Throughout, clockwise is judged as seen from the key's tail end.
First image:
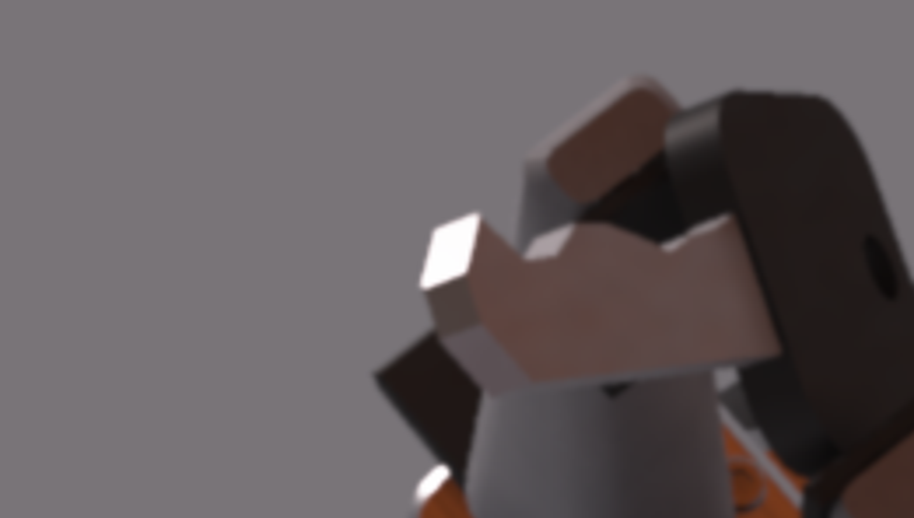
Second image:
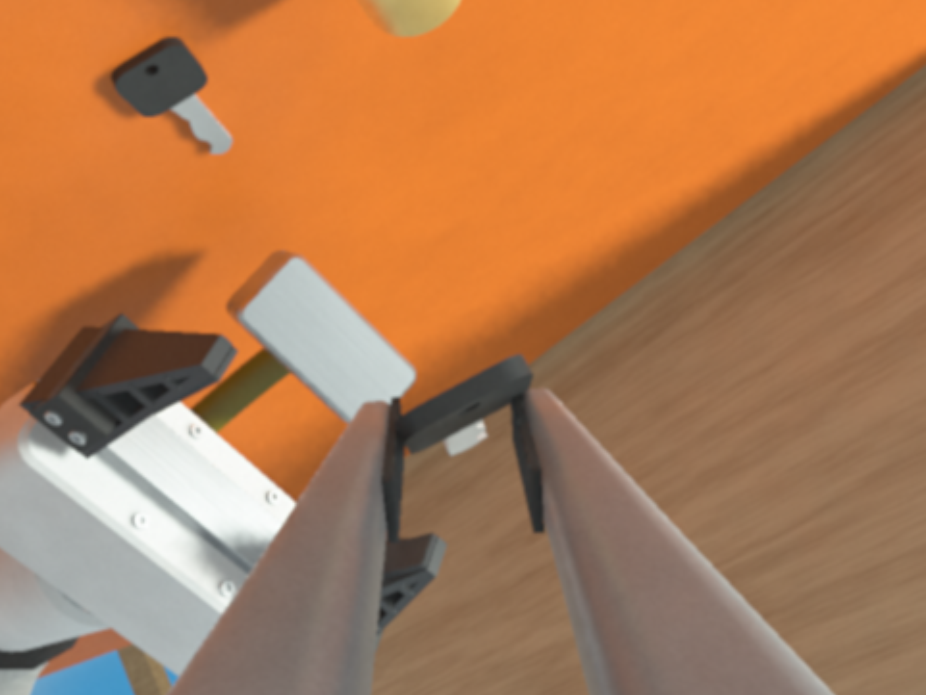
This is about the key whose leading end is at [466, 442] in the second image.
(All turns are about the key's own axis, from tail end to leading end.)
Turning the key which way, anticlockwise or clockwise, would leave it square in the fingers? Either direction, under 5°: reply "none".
Clockwise
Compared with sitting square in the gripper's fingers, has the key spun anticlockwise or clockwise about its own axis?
Anticlockwise
